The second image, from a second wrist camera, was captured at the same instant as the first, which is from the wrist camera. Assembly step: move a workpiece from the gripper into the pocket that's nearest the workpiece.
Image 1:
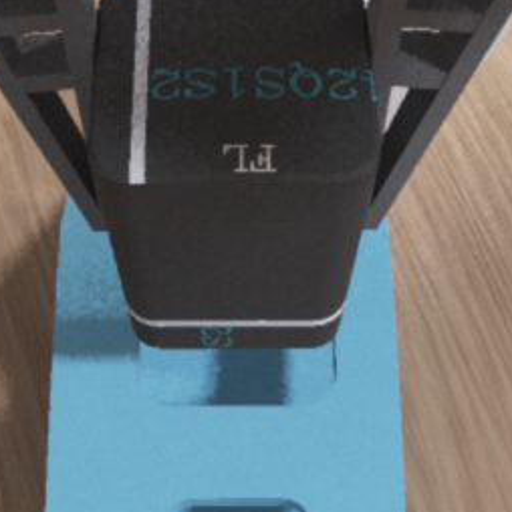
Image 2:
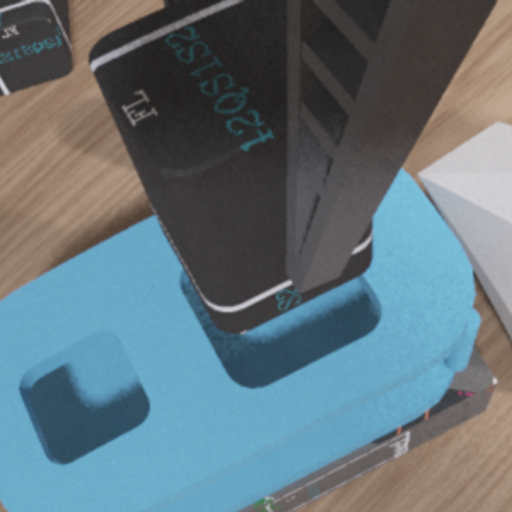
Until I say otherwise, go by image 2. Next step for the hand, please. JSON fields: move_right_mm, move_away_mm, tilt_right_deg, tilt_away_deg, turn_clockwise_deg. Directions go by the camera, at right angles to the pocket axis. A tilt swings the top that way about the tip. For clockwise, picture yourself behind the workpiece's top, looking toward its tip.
{"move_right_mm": 0.3, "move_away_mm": 0.1, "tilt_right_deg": 0, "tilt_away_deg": 0, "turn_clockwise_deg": 0}

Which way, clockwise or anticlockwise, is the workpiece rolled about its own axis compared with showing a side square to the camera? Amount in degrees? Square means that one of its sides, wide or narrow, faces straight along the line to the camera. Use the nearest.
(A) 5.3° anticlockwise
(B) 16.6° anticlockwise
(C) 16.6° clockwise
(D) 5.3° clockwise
B
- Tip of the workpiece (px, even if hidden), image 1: (235, 258)
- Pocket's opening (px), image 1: (235, 313)
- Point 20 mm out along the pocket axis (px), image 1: (235, 250)
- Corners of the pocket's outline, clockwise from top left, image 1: (140, 230), (329, 229), (338, 406), (135, 406)
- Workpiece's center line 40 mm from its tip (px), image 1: (232, 66)
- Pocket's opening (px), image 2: (278, 293)
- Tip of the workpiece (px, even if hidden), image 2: (264, 239)
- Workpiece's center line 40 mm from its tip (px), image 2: (223, 61)
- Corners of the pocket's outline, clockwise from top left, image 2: (169, 269), (311, 199), (393, 322), (240, 399)
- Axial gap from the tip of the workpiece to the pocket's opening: 18 mm
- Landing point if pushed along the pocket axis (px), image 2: (277, 294)
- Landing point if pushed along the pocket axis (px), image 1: (235, 315)
